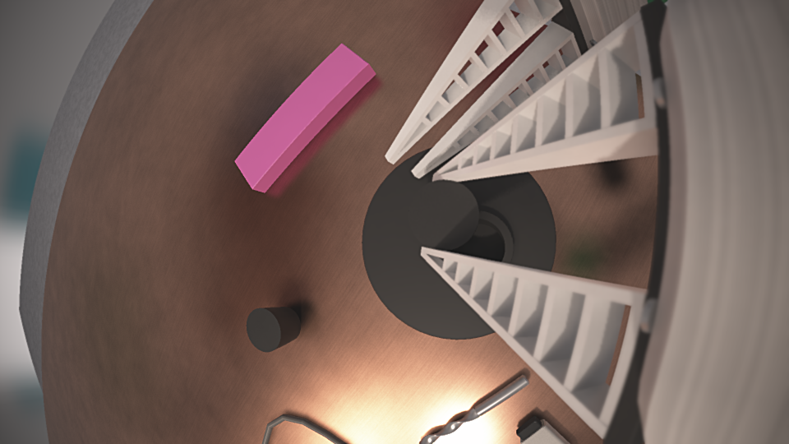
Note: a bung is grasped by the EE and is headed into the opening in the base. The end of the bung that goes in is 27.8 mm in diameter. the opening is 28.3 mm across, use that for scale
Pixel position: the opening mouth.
[475, 247]

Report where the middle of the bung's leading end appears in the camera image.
[451, 220]

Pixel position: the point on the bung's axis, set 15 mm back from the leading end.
[447, 217]

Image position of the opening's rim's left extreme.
[446, 248]

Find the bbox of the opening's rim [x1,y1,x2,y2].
[446, 218, 505, 277]

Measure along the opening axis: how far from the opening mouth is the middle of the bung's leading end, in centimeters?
Can't tell exactly from nearly end-on: about 0.00 to 1.40 cm. A look from the side would settle it.

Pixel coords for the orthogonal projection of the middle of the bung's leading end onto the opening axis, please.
[475, 247]

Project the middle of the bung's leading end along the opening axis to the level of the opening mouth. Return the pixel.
[451, 220]

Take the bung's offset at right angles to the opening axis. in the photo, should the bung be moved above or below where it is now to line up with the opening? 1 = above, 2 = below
2

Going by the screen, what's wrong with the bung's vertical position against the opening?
It's high

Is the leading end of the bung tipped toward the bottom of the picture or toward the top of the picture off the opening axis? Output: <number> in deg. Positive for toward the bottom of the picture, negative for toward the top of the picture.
-1

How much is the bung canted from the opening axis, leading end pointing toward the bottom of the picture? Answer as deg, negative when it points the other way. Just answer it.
-1

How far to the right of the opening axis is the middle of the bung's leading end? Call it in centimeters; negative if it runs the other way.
-1.16

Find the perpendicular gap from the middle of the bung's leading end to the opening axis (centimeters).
1.79
